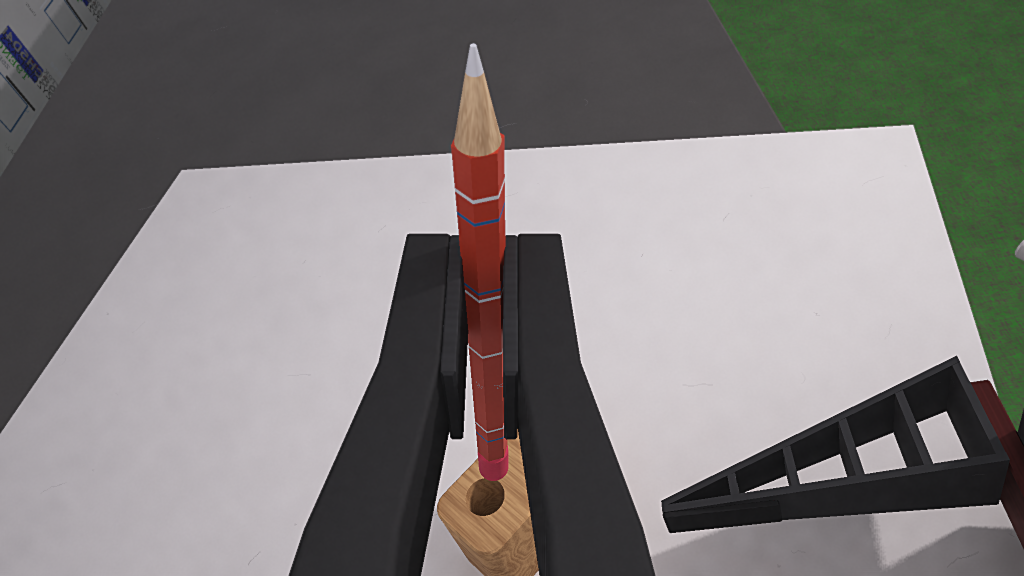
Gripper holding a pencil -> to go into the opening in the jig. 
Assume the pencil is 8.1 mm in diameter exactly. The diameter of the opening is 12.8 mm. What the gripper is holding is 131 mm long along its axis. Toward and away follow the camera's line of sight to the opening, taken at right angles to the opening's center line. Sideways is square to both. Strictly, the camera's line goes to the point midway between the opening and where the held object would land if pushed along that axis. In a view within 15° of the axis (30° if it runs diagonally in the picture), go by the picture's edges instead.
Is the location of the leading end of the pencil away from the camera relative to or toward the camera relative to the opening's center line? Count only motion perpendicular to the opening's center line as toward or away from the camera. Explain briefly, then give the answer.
Lower end at [493, 468], opening at [485, 496]
Gap along the axis ≈ 33.4 mm
Pushed straight in, it lands at [517, 518]
Its miss has a component of 34.8 px toward the camera
Scale that way ≈ 2.93 px/mm
Offset = 34.8 / 2.93 = 11.9 mm
=> toward
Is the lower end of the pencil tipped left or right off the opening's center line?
left
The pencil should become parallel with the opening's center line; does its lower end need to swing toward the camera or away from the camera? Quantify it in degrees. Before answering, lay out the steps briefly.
Lower end at [493, 468]
50 mm back along its center line: [489, 373]
If it were straight, that would be at [444, 364]
The difference has a component of 25.2 px toward the camera
At about 3.58 px/mm, that's 25.2 / 3.58 = 7.0 mm
Its tail end leans asin(7.0 / 50) = 8° that way, so its lower end points away from the camera
=> toward, 8°
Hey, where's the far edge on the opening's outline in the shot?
[477, 480]
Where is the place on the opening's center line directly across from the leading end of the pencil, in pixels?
[458, 445]
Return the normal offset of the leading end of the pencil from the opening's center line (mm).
13.3 mm
